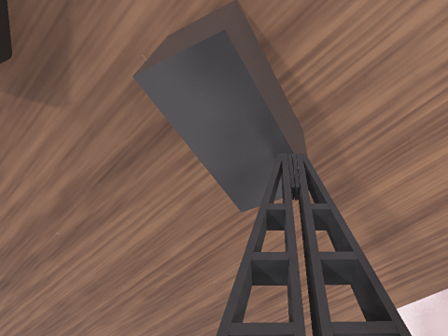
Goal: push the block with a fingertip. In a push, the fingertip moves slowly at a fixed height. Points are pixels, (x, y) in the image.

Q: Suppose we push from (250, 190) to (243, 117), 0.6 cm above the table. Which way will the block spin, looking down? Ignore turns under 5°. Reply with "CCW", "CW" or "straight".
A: straight
